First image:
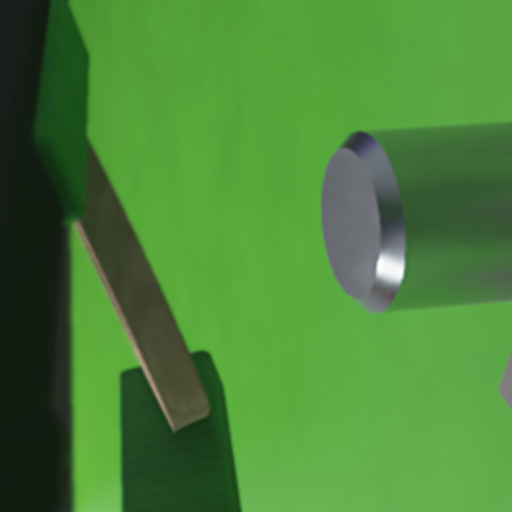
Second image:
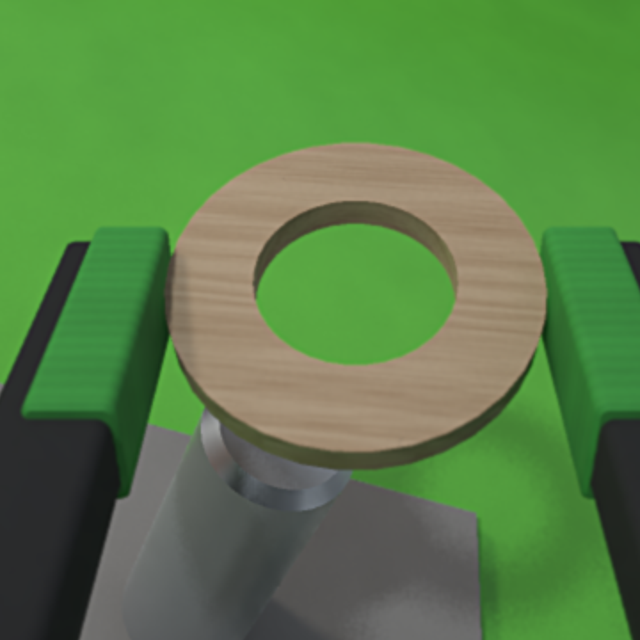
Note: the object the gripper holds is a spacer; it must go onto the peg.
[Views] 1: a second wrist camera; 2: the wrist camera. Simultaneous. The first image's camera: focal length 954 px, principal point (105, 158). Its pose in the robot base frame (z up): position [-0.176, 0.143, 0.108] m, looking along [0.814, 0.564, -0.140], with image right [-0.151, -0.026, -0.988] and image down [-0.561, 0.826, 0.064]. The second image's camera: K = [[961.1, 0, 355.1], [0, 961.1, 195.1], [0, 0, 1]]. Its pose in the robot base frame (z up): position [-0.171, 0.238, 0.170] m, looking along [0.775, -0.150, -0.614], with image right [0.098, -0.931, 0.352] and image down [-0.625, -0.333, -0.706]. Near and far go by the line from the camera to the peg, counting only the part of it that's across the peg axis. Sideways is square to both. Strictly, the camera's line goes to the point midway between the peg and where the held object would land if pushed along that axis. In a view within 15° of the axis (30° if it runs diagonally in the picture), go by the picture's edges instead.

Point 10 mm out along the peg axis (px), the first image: (270, 228)
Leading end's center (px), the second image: (355, 300)
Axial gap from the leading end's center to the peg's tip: 28 mm
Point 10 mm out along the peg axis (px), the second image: (307, 386)
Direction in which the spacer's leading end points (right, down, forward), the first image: [0.90, -0.42, 0.07]
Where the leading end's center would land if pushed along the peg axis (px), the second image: (284, 429)
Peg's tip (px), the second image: (284, 428)
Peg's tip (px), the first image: (348, 222)
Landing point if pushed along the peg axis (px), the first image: (348, 222)
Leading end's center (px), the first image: (126, 239)
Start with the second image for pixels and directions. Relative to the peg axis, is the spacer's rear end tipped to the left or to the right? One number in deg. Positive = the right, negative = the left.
-16
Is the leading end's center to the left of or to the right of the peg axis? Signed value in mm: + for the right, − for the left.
0
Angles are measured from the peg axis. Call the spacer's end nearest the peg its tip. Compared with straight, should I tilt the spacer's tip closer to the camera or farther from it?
Closer to the camera.
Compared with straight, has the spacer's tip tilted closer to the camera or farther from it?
Farther from the camera.
